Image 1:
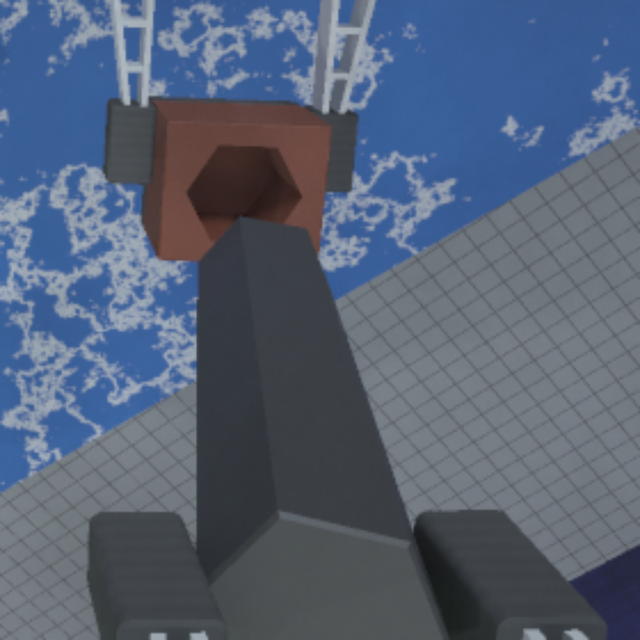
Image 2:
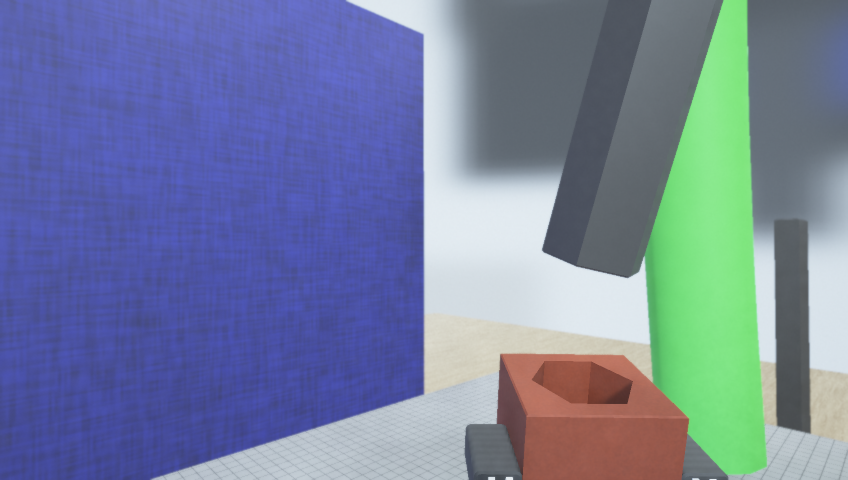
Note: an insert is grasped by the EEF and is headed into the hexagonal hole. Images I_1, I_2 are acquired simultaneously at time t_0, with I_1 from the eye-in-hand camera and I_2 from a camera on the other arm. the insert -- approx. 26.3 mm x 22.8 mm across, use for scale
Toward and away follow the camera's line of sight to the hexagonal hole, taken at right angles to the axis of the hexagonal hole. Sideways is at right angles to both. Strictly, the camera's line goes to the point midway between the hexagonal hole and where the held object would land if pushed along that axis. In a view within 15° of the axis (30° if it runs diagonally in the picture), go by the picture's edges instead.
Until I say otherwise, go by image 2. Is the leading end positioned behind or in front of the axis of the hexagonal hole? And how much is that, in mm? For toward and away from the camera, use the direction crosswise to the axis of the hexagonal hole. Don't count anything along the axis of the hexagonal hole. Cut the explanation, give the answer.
8.5 mm behind
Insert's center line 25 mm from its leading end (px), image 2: (616, 170)
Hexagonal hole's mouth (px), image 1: (244, 194)
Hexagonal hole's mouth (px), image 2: (582, 380)
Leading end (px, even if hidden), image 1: (262, 274)
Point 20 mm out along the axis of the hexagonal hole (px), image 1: (266, 221)
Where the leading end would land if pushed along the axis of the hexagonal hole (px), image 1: (230, 228)
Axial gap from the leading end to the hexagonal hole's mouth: 29.5 mm
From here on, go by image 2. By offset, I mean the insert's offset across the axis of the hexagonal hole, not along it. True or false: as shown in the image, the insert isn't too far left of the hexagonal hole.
False
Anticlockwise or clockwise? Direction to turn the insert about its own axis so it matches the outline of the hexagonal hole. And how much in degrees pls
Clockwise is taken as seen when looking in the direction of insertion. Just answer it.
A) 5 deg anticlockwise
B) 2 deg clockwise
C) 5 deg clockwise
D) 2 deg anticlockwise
A
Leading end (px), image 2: (589, 262)
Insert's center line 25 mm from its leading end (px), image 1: (270, 320)
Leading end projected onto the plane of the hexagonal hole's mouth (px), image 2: (580, 366)
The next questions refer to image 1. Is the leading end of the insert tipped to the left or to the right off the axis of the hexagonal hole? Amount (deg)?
11 deg right
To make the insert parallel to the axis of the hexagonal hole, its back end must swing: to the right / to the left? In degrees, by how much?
11 deg right
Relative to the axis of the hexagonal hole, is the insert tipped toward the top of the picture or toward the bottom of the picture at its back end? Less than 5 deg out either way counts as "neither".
neither
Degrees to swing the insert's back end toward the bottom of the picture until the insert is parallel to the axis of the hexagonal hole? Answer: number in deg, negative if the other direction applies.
1
